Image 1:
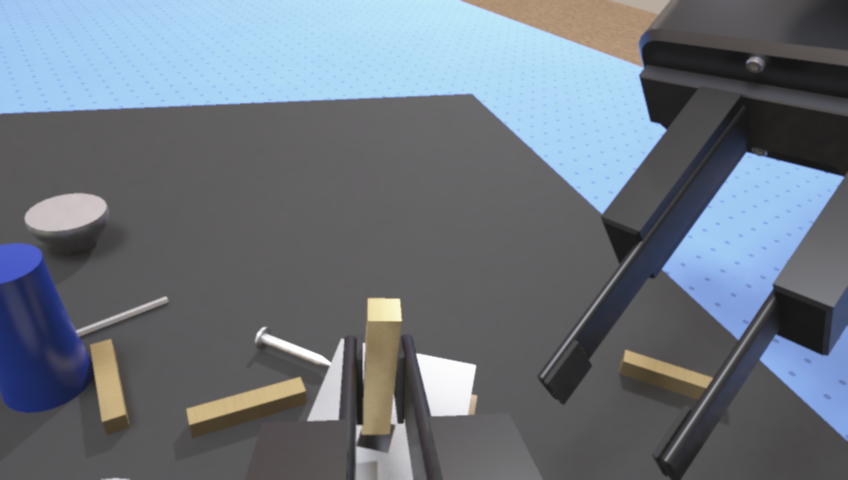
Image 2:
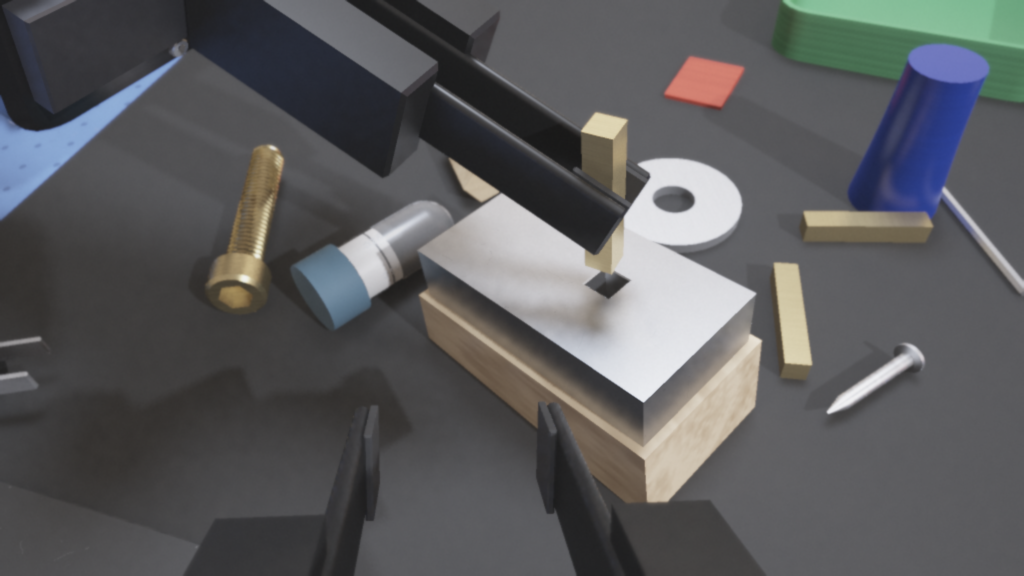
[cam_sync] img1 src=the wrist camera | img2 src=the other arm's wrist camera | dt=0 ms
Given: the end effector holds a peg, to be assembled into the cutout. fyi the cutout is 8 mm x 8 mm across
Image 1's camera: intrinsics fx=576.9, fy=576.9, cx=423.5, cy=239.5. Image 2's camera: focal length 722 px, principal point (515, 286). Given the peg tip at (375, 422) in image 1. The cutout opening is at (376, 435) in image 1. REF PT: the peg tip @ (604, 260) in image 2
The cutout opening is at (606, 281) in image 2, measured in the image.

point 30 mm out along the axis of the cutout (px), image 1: (377, 361)
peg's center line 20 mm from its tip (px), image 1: (379, 369)
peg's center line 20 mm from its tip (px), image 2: (604, 197)
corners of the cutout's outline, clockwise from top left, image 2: (584, 283), (605, 266), (629, 280), (608, 298)
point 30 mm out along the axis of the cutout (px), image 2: (602, 183)
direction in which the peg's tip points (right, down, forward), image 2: [0.09, 0.68, 0.73]
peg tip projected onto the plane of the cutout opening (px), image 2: (605, 280)
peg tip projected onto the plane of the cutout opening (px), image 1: (375, 437)
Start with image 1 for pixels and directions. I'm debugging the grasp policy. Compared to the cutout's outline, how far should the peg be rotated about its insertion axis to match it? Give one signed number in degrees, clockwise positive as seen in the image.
16°
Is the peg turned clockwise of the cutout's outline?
No.
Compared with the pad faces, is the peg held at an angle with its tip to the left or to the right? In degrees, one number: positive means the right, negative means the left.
-2
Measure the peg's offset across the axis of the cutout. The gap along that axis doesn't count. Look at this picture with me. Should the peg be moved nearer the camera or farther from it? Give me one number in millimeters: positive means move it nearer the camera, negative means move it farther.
-1 mm
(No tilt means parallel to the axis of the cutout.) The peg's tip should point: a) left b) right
b
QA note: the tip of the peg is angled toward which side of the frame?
Left
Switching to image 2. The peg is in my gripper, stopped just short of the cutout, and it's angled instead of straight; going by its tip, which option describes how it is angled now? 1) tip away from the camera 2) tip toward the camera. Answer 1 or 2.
1
